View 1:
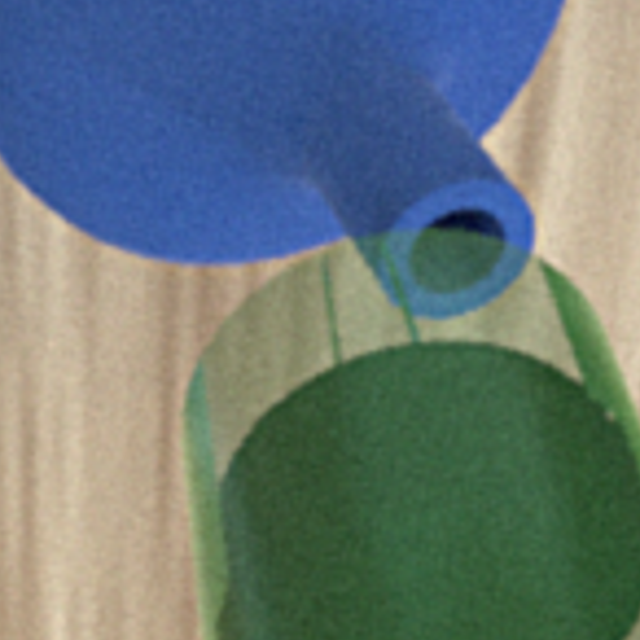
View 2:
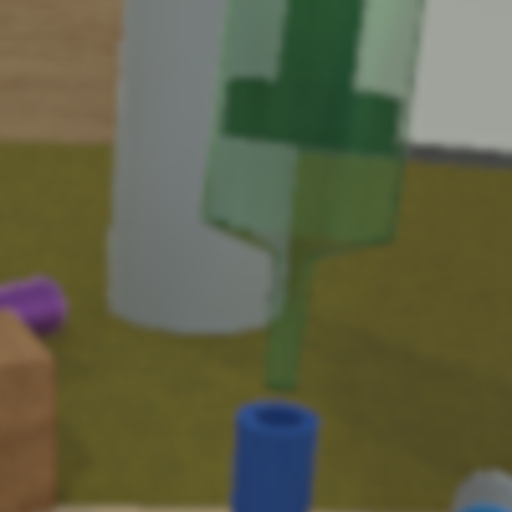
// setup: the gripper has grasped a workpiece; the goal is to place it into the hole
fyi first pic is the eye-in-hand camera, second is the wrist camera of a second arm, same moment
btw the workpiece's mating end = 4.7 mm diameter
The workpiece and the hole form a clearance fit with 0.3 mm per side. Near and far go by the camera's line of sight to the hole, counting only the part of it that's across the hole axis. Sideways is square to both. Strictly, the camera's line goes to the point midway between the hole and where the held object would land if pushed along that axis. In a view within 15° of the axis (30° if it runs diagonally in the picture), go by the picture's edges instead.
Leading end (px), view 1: [356, 266]
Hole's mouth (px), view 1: [457, 251]
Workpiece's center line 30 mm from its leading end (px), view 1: [425, 550]
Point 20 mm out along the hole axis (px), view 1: [590, 436]
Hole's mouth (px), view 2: [278, 417]
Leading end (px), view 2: [279, 387]
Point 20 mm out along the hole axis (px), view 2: [294, 234]
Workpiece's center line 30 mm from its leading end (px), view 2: [311, 115]
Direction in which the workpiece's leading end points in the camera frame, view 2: [-0.12, 0.97, 0.22]
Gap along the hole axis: 1.0 mm
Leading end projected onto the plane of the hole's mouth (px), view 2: [278, 396]
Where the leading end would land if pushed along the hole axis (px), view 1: [351, 257]
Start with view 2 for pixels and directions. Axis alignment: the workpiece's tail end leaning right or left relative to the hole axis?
Right
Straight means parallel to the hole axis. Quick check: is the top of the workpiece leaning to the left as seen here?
No.
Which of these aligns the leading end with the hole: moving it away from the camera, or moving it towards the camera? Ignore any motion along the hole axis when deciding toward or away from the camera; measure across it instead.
Towards
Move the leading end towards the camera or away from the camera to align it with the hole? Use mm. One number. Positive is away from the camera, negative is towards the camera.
-6.0
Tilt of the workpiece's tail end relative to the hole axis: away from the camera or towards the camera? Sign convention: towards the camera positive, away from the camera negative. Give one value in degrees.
-11
